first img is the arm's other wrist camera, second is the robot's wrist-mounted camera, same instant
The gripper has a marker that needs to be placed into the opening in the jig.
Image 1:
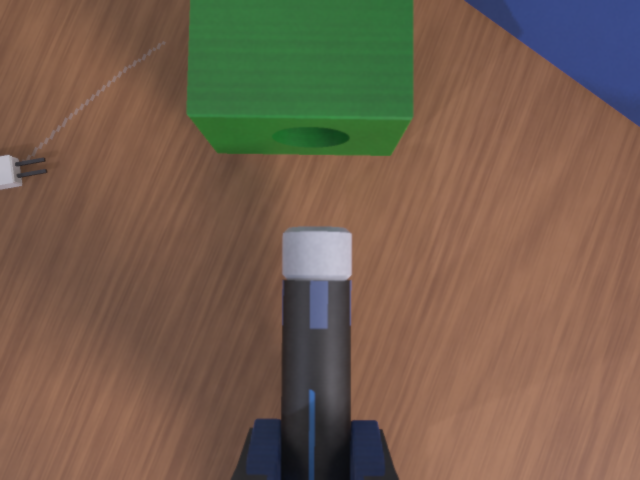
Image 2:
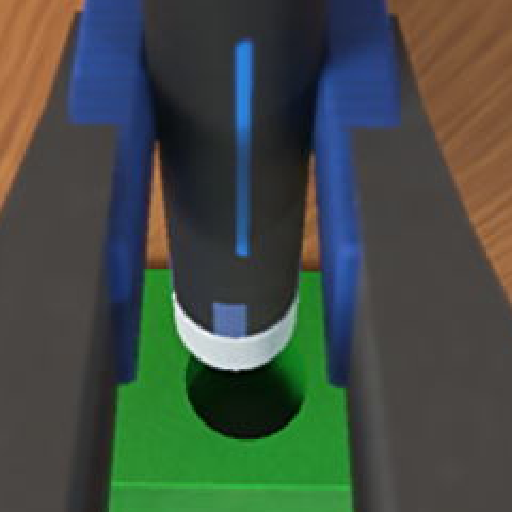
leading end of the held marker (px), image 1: [317, 228]
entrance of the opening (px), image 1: [310, 137]
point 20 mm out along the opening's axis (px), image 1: [309, 243]
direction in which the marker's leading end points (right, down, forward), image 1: [0.01, -1.00, 0.05]
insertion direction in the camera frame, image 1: [0.01, -1.00, 0.08]
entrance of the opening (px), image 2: [246, 378]
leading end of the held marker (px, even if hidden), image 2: [235, 315]
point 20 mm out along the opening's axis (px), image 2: [248, 318]
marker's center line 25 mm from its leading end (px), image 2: [235, 209]
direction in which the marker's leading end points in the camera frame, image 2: [0.02, 0.56, 0.83]
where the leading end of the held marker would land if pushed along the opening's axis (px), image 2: [234, 366]
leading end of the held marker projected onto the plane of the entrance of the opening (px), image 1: [318, 140]

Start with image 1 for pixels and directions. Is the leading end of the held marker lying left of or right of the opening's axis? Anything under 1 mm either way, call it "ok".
right

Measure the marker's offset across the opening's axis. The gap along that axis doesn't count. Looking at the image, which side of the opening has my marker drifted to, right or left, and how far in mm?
Right, 1.4 mm

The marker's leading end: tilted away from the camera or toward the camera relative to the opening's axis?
toward

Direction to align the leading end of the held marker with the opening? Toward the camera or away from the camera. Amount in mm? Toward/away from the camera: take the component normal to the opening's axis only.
1.5 mm toward

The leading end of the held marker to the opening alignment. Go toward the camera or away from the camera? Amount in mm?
1.5 mm toward

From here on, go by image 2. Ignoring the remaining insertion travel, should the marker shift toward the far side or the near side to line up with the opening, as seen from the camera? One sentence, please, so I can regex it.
It should shift toward the near side.

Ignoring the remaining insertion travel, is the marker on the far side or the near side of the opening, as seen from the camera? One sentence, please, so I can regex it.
It is on the far side.
